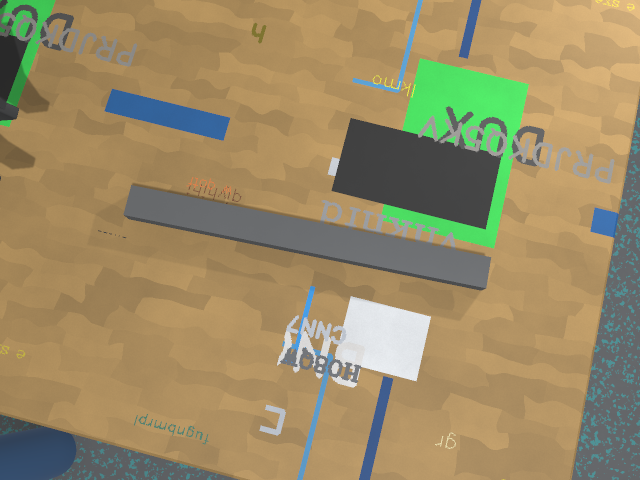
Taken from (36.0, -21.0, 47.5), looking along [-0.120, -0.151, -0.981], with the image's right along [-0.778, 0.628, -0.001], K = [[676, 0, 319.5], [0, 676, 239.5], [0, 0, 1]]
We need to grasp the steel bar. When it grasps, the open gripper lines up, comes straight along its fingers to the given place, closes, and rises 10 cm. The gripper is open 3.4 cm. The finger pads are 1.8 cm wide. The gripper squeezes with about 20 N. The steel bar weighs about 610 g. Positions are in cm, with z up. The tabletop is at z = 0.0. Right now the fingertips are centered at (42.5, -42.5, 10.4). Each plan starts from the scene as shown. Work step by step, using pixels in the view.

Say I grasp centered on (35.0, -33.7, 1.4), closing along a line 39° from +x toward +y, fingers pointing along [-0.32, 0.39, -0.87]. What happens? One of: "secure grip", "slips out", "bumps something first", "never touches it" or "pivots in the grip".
Open fingertips: (212, 243) and (224, 196)
Their height above the table: 1.4 cm
Way in: clear.
The fingers overlap it by 0.5 cm from their tips.
Width at the pads: 2.1 cm
Once gripped, the pads press on it head-on.
Weight: about 610 g
Center of mass: (306, 237)
That's more twist than the pads can resist.
Answer: pivots in the grip

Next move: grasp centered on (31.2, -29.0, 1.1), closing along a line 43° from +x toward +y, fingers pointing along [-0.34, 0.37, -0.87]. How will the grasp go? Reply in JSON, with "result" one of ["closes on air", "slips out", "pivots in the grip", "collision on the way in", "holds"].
Open fingertips: (299, 261) and (306, 214)
Their height above the table: 1.1 cm
Way in: clear.
The fingers overlap it by 0.8 cm from their tips.
Width at the pads: 2.2 cm
Once gripped, the pads press on it about 5° from head-on.
Weight: about 610 g
Center of mass: (306, 237)
The pads can hold that.
Answer: {"result": "holds"}

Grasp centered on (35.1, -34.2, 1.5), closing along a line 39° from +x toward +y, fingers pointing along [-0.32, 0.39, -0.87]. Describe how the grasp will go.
Open fingertips: (206, 237) and (218, 191)
Their height above the table: 1.5 cm
Way in: clear.
The fingers overlap it by 0.4 cm from their tips.
Width at the pads: 2.1 cm
Once gripped, the pads press on it head-on.
Weight: about 610 g
Center of mass: (306, 237)
That's more twist than the pads can resist.
Answer: It swings in the fingers, since they grip too far from its center of mass.
